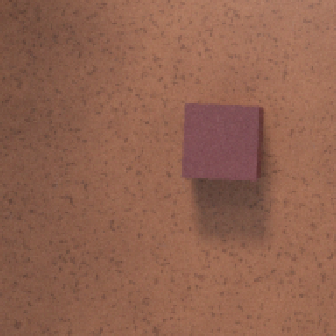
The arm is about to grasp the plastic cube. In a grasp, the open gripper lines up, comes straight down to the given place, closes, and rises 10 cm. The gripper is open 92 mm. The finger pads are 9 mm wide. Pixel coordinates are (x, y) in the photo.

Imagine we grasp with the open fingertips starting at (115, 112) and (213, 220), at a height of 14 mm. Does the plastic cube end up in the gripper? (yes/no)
no
